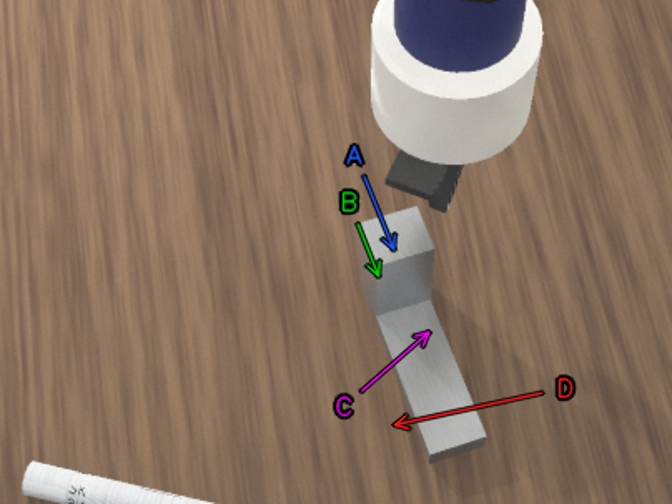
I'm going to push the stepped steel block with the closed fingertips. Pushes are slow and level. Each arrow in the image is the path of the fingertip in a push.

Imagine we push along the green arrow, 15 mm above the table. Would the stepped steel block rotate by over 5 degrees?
No
